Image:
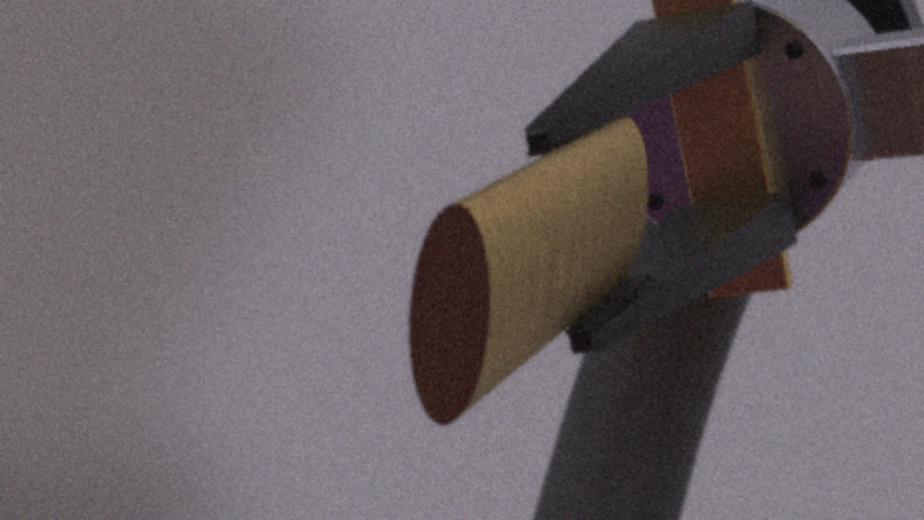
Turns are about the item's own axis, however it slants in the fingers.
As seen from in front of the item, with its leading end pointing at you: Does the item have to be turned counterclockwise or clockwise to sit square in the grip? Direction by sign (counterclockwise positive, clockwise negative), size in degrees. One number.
19.0
